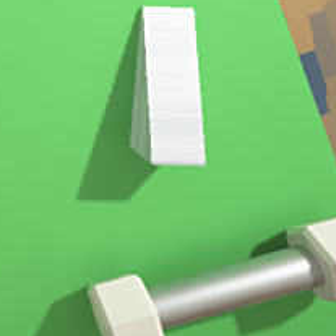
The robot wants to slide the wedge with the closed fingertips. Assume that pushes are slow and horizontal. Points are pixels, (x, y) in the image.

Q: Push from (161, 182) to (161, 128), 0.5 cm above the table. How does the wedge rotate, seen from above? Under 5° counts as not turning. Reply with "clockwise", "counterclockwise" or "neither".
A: neither
